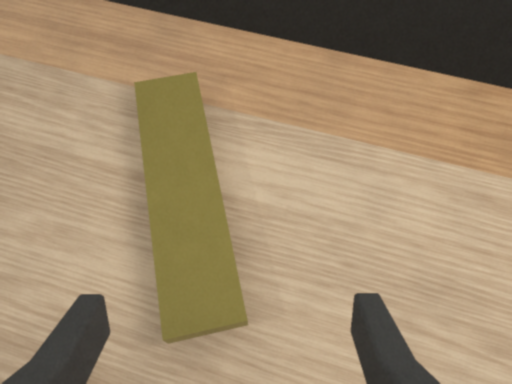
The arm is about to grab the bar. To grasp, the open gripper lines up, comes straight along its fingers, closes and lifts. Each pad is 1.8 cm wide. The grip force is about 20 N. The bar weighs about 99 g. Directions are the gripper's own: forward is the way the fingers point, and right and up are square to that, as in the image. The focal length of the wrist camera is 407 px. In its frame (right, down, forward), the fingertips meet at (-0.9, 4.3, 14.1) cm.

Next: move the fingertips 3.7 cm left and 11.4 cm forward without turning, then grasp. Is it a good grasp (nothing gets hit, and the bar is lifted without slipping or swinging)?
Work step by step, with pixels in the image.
Open fingertips: (110, 190) and (250, 189)
Their height above the table: 1.5 cm
Way in: clear.
The fingers overlap it by 1.0 cm from their tips.
Width at the pads: 4.7 cm
Once gripped, the pads press on it about 15° from head-on.
Weight: about 99 g
Center of mass: (184, 188)
The pads can hold that.
Answer: Yes

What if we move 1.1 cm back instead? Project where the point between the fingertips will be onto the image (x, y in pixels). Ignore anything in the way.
(227, 336)

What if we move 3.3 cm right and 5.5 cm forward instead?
(306, 237)
